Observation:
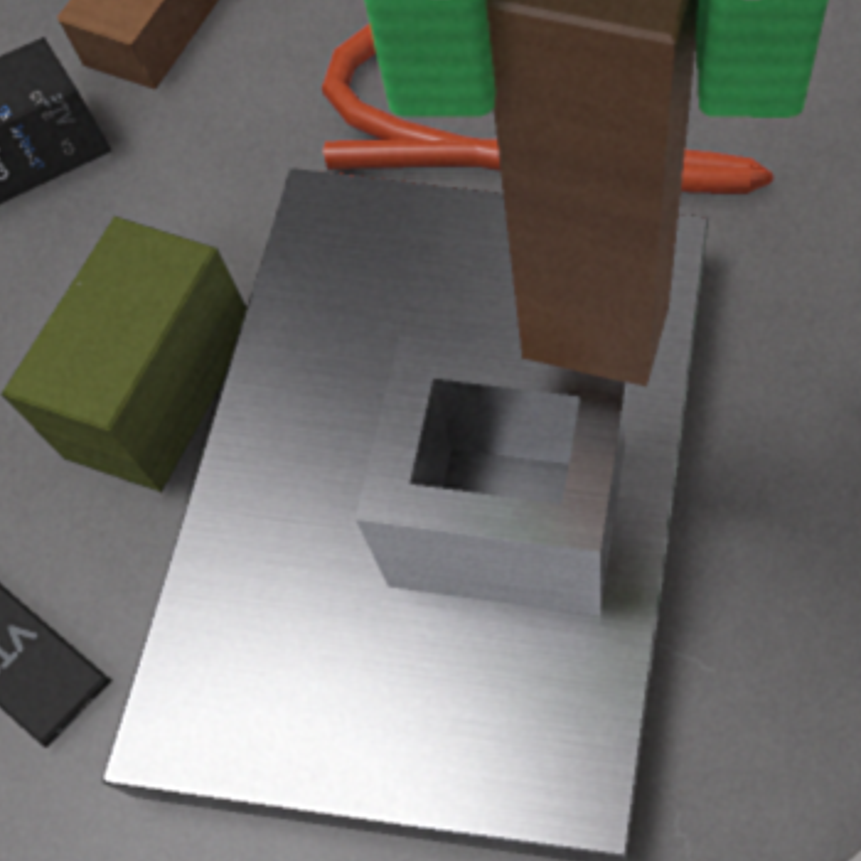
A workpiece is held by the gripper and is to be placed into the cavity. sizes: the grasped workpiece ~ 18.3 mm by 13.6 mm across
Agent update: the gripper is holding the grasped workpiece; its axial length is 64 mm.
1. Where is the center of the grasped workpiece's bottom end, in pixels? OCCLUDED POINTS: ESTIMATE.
(596, 334)

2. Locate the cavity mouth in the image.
(496, 439)

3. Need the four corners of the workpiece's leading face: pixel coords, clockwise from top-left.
(550, 286), (664, 311), (644, 385), (526, 358)

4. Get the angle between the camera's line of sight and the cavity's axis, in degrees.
27.4 deg

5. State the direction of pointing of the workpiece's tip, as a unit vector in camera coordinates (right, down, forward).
[-0.01, 0.38, 0.92]

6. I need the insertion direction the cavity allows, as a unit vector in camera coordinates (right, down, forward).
[-0.01, 0.38, 0.92]

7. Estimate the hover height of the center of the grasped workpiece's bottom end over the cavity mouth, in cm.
1.15 cm

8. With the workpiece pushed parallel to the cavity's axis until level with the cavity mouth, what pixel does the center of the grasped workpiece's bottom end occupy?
(596, 375)

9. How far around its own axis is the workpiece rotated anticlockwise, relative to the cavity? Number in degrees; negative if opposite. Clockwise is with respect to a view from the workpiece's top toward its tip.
-6.5

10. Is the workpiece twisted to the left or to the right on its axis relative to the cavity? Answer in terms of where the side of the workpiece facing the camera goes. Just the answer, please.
Left

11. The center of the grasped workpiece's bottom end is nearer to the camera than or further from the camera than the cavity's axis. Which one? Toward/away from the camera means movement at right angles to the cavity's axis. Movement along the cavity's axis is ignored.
Further

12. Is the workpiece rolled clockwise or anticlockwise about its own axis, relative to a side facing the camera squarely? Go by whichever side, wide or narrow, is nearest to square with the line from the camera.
Clockwise
